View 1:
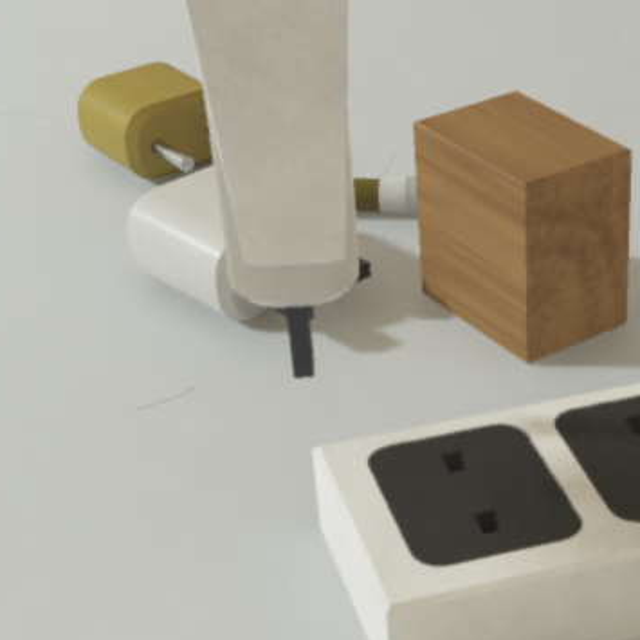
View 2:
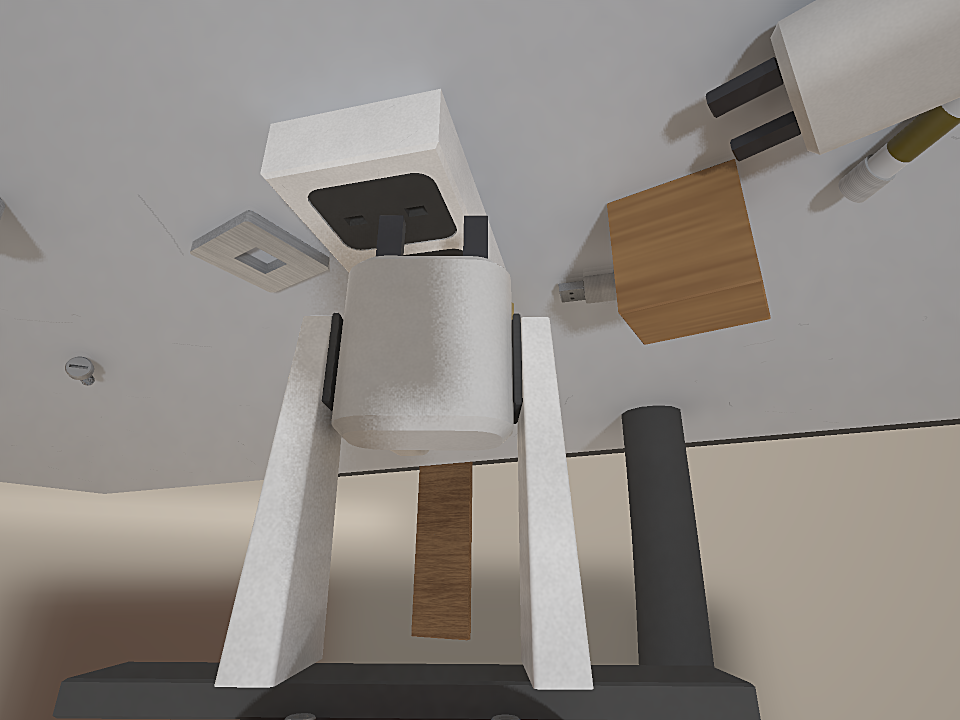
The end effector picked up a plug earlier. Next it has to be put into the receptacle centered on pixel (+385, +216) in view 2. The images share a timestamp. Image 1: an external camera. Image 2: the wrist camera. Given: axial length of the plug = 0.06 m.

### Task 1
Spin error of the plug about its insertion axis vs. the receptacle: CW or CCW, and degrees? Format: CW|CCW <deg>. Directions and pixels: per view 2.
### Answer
CW 13.4
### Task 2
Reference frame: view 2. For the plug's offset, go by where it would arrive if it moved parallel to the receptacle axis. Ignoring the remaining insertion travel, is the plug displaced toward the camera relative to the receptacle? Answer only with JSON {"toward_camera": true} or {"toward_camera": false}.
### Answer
{"toward_camera": true}
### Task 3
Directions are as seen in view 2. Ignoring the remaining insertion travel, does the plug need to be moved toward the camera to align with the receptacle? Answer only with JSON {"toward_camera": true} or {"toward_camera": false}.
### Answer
{"toward_camera": false}
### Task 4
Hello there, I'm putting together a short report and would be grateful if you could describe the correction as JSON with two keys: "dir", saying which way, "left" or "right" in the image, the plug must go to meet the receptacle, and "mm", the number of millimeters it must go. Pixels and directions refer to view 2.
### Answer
{"dir": "left", "mm": 14.4}
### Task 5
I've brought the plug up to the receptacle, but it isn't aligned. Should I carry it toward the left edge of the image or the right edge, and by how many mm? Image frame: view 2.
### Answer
The left edge, 14.4 mm
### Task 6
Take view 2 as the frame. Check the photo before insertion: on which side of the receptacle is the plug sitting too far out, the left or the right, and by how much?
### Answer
The right, 14.4 mm
